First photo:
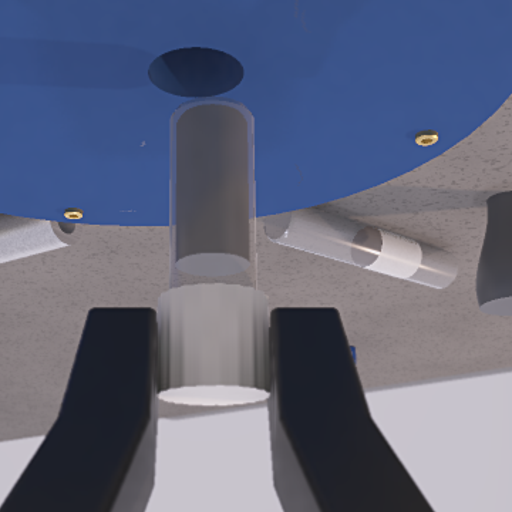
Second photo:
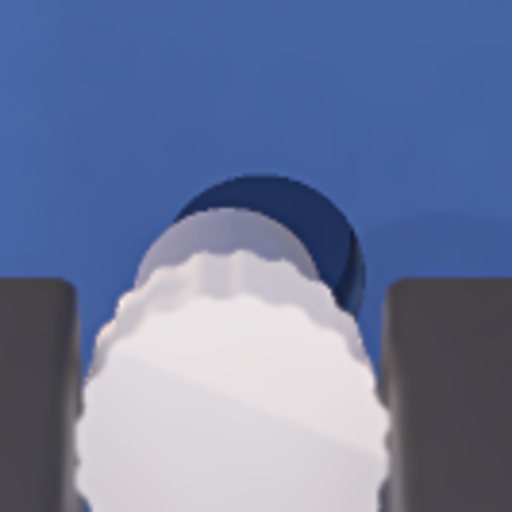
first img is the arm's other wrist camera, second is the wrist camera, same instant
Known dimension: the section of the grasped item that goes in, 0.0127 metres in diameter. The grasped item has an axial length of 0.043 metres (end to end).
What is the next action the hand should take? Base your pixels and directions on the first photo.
Move the grasped item 2.4 mm left. Then push it straight in.
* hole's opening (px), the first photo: [196, 73]
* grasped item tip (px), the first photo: [211, 115]
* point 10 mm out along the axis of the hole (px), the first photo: [195, 132]
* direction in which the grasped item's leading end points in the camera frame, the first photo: [0.00, -0.97, 0.26]
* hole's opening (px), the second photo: [260, 278]
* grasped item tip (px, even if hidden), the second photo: [227, 299]
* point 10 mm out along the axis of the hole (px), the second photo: [263, 303]
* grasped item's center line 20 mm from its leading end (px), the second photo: [229, 357]
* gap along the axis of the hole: 7.2 mm
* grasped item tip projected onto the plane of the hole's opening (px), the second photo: [226, 281]
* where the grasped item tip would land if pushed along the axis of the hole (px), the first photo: [211, 73]
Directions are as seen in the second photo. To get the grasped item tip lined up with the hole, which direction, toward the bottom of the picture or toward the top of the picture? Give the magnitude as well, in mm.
0.2 mm up
